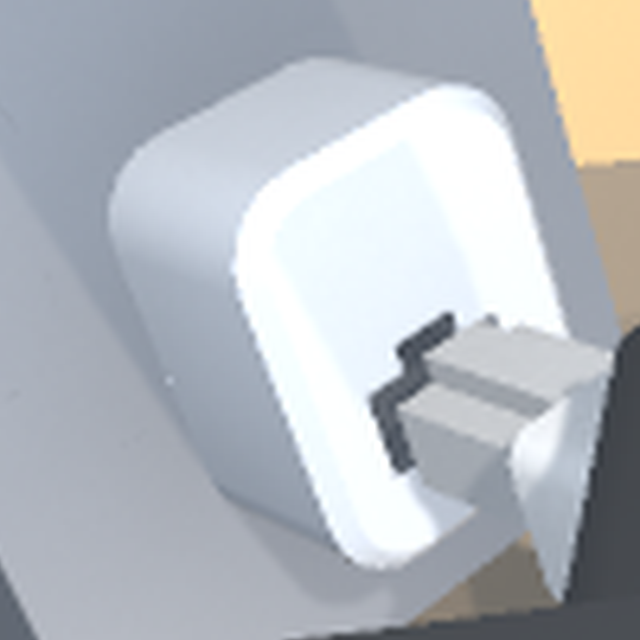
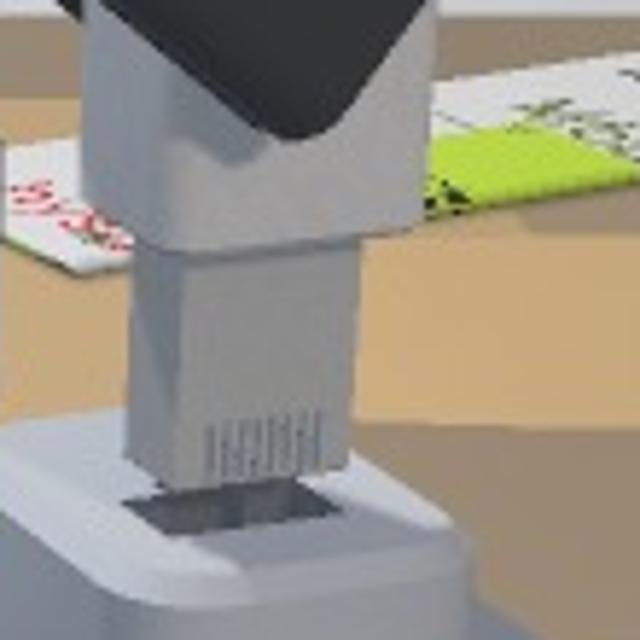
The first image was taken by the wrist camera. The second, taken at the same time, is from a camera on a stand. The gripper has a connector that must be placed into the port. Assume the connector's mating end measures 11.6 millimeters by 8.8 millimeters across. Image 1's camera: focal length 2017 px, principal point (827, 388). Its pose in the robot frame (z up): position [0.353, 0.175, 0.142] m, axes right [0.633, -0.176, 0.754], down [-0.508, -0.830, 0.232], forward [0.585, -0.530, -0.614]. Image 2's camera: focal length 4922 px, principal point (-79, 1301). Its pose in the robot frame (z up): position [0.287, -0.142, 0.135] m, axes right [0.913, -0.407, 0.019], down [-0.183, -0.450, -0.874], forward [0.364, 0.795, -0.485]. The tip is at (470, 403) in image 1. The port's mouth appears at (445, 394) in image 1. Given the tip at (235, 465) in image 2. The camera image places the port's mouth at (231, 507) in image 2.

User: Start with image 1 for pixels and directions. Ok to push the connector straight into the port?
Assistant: Yes. It's lined up and straight, so guide it straight in.
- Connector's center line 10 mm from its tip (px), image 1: (566, 438)
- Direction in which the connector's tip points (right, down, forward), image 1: [-0.76, -0.23, 0.61]
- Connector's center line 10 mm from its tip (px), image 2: (244, 301)
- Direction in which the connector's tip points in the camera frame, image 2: [-0.02, 0.87, 0.48]
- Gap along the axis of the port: 2.6 mm
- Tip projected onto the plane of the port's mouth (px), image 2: (233, 507)
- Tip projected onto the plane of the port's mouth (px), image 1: (446, 394)
